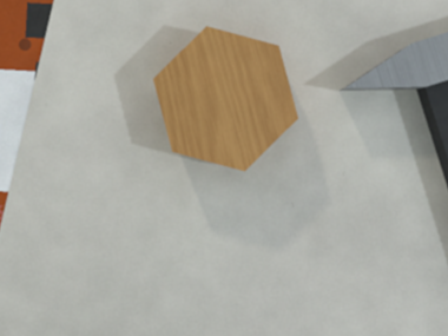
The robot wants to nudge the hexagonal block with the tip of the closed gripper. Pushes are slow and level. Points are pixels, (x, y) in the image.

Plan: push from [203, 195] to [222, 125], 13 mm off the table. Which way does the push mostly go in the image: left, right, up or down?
up

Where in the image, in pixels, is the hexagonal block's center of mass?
[226, 100]

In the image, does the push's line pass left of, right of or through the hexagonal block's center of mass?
Through it

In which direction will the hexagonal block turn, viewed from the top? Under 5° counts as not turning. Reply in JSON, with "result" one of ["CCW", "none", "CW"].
{"result": "none"}
